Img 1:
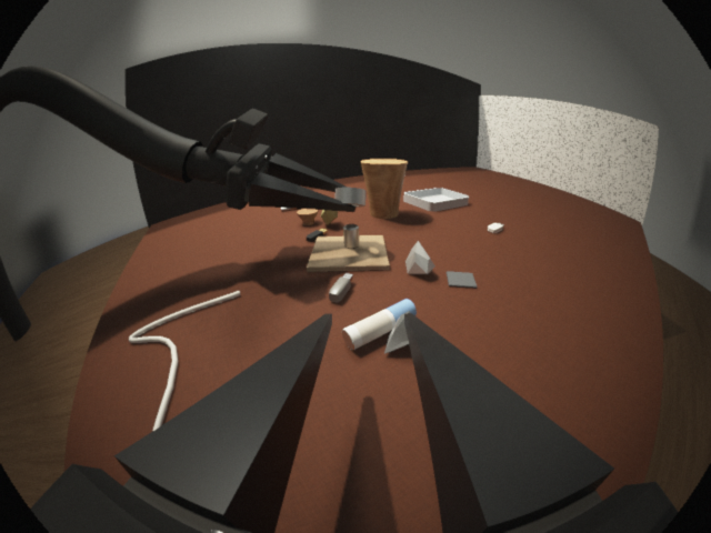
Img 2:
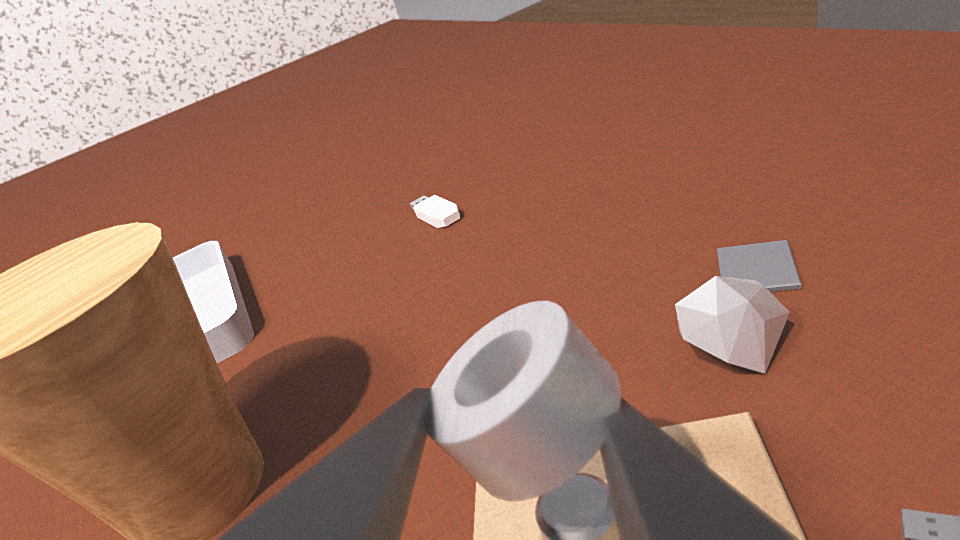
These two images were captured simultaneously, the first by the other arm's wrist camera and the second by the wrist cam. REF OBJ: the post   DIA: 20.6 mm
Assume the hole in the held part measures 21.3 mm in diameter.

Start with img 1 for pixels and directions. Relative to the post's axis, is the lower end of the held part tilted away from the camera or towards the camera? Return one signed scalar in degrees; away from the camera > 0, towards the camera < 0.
-22

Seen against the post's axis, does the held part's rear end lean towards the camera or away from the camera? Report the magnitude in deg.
Away, 22°

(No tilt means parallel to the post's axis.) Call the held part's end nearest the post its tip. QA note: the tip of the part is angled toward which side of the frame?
Left

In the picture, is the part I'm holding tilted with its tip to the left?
Yes
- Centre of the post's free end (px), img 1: (350, 225)
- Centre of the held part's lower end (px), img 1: (349, 205)
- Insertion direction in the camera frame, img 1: [0.04, 0.87, 0.50]
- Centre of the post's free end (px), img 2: (573, 502)
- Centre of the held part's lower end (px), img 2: (546, 424)
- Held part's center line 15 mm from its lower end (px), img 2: (505, 381)
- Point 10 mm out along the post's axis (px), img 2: (564, 476)
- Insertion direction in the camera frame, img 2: [0.29, 0.81, 0.51]
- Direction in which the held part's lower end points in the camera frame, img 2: [0.63, 0.71, 0.33]
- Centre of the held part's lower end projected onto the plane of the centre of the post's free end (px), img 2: (573, 502)
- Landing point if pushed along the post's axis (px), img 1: (350, 225)

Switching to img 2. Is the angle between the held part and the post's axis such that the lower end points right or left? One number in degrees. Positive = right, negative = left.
21

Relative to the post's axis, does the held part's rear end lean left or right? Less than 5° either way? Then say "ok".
Left
